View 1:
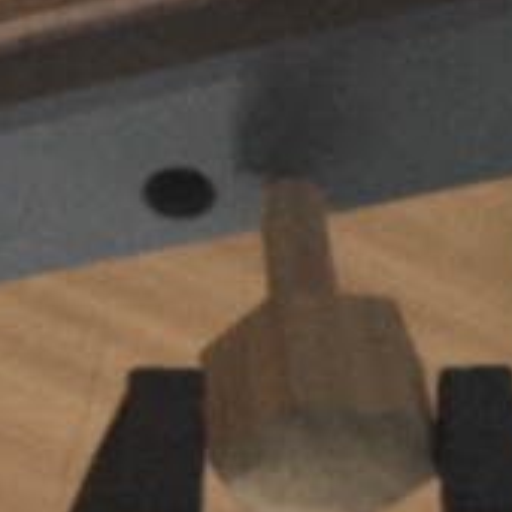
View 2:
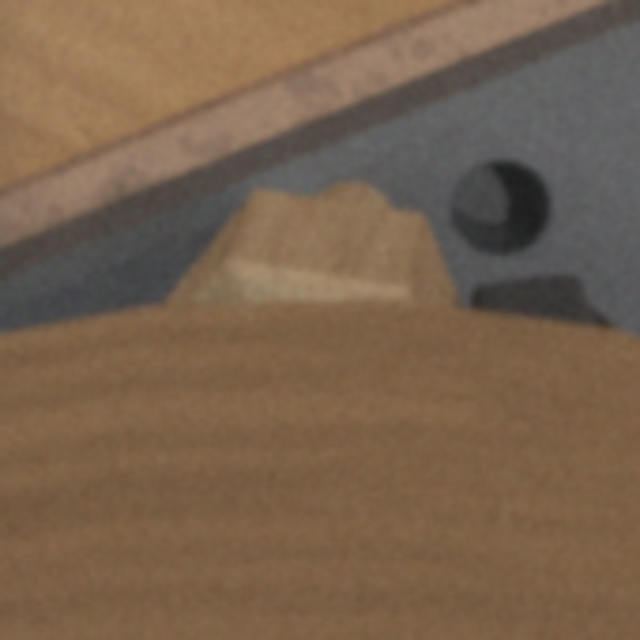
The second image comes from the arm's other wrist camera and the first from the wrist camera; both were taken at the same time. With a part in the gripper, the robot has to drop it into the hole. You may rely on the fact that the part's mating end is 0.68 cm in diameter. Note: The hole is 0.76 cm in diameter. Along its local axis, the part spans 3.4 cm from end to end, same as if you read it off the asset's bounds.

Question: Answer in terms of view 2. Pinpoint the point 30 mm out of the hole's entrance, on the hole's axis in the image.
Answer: [542, 367]

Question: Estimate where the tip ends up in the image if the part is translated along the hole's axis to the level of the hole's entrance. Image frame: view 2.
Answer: [351, 221]

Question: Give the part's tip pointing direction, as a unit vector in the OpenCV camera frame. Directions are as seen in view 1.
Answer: [-0.11, -0.68, 0.72]

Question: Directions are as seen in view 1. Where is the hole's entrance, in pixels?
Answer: [179, 194]

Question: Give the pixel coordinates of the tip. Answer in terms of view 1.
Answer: [289, 200]

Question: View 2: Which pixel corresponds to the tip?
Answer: [351, 224]

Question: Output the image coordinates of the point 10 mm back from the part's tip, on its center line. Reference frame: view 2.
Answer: [338, 272]

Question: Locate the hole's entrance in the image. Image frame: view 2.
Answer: [500, 210]

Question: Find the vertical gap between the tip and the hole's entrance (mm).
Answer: 0.5 mm

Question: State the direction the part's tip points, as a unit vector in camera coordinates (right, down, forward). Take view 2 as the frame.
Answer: [0.11, -0.35, 0.93]

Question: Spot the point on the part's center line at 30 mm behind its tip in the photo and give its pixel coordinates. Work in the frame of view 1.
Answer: [323, 433]

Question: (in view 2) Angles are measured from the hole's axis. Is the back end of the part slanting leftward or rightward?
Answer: It slants leftward.

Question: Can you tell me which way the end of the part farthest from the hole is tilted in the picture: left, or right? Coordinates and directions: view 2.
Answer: Left

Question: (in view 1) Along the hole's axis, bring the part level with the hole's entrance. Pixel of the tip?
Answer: [289, 196]

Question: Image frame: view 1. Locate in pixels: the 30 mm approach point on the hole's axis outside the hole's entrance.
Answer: [161, 428]
